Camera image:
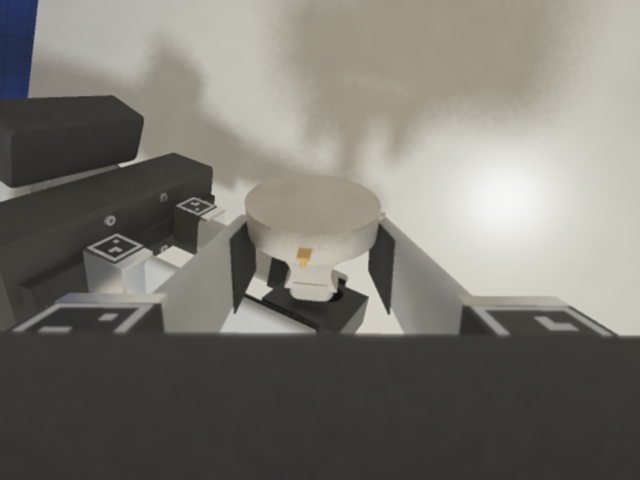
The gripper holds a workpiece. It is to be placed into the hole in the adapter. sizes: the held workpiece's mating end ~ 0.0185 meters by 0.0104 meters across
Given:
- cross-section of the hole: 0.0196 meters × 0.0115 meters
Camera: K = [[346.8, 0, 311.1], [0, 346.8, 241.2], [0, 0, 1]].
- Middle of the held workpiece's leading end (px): (311, 291)
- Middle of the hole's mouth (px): (321, 289)
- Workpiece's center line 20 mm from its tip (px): (311, 257)
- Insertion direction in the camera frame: [-0.12, 0.88, 0.46]
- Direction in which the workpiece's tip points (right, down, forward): [0.00, 0.77, 0.64]
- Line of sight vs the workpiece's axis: 42°
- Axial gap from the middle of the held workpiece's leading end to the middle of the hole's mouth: 4.5 mm
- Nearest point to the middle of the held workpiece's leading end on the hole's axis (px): (323, 281)
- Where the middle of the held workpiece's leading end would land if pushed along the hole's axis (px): (310, 299)
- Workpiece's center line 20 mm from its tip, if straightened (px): (317, 251)

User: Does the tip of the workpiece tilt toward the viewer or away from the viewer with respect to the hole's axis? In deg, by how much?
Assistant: 13° away

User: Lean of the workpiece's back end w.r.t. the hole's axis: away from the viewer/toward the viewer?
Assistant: Toward

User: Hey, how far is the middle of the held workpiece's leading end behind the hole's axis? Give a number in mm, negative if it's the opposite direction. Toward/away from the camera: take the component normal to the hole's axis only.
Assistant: -9.1

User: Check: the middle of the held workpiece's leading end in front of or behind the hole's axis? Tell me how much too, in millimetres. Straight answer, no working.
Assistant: 9.1 mm in front

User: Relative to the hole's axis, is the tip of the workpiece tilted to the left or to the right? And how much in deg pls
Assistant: 5° right

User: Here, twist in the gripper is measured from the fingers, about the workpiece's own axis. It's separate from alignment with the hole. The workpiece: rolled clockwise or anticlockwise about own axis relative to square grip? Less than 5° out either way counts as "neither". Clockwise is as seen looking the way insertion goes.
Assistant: Clockwise

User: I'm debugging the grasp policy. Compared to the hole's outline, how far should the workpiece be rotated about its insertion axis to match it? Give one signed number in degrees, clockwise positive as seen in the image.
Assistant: 25°

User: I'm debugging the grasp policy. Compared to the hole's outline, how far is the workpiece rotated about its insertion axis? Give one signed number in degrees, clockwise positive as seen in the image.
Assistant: -25°

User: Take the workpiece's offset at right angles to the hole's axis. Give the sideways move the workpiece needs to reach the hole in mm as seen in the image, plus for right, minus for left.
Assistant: +4.3 mm

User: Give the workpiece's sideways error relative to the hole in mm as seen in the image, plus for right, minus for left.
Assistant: -4.3 mm

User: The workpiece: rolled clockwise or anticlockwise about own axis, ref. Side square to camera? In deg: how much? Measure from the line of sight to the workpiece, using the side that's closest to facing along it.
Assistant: 7° clockwise
